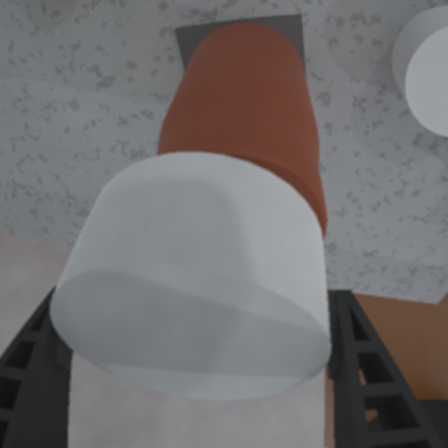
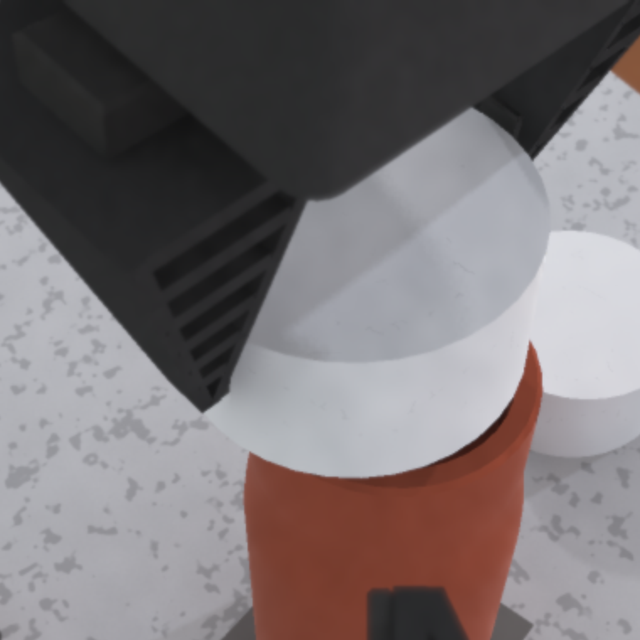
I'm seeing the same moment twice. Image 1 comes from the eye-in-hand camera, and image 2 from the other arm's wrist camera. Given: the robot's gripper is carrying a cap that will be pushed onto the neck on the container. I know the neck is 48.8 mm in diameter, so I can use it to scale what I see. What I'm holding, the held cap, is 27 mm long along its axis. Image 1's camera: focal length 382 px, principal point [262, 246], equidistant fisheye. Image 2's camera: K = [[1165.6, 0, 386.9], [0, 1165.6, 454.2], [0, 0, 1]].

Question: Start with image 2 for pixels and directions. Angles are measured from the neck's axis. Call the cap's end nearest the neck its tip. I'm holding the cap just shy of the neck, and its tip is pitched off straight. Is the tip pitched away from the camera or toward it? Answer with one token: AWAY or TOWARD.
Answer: AWAY

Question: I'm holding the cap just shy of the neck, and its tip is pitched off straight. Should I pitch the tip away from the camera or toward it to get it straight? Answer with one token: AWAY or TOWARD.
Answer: TOWARD

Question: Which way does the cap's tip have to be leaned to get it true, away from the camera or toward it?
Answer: Toward

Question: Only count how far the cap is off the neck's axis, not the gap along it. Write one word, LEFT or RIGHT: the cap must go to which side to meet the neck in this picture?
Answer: RIGHT

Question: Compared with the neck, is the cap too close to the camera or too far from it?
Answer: Too close

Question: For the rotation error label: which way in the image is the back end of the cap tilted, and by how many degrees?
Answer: Left, 2°

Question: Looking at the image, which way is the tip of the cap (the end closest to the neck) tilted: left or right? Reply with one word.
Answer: right

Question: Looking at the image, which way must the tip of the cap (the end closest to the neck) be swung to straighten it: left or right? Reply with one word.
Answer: left
